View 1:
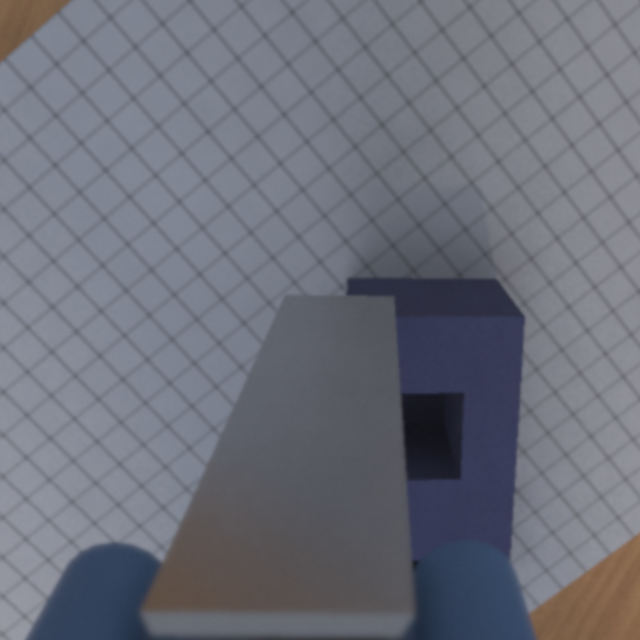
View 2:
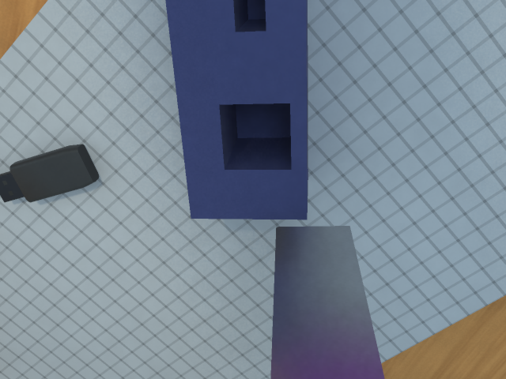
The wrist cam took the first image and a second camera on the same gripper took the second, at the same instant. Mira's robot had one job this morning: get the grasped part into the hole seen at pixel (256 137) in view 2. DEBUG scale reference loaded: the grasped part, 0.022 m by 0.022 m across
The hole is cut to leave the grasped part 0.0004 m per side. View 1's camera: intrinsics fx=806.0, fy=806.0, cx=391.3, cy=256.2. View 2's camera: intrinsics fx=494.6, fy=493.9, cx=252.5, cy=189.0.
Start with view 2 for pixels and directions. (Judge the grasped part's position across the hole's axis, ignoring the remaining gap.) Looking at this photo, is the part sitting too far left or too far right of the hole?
It's sitting too far right.
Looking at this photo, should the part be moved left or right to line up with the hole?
It should be moved left.
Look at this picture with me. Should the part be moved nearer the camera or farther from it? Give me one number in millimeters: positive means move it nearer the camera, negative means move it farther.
+28.3 mm
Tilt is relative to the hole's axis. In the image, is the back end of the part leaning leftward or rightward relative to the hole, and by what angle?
Rightward, 2.9°
